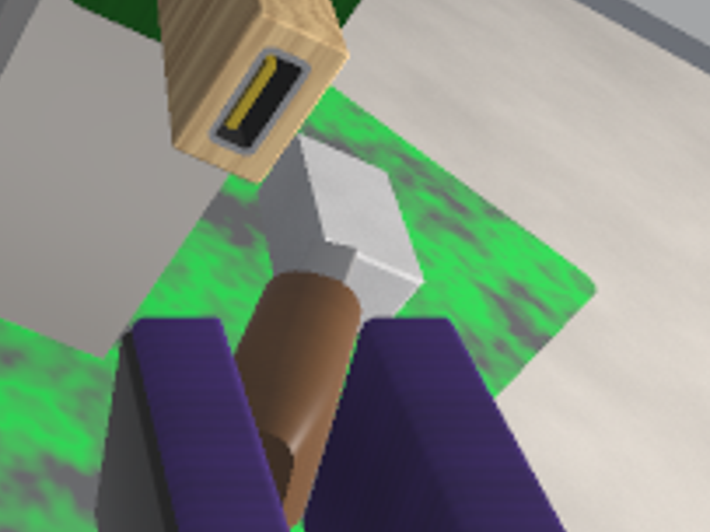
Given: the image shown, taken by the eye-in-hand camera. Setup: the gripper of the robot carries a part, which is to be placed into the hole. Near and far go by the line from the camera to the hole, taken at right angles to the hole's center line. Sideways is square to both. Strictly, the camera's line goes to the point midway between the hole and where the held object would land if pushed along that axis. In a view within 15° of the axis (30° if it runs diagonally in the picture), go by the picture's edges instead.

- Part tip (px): (322, 293)
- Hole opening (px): (258, 102)
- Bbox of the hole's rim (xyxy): [213, 52, 304, 150]
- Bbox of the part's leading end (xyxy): [287, 236, 358, 348]
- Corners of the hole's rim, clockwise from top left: (268, 52), (304, 68), (248, 150), (213, 135)
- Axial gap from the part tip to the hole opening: 38.4 mm
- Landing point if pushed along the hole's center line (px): (278, 113)
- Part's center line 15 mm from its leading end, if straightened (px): (345, 388)
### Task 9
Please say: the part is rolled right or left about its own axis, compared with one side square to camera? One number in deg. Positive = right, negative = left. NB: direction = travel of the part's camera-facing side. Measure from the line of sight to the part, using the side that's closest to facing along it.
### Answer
-6
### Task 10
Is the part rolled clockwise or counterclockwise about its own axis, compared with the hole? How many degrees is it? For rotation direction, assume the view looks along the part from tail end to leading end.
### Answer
22 degrees counterclockwise
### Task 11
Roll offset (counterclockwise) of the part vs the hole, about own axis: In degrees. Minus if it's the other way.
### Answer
22
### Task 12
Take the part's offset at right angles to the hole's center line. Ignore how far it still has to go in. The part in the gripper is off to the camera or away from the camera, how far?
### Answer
Away from the camera, 2.2 mm.
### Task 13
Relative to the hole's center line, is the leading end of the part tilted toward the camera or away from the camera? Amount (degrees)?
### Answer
11 degrees away
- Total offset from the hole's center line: 3.0 mm
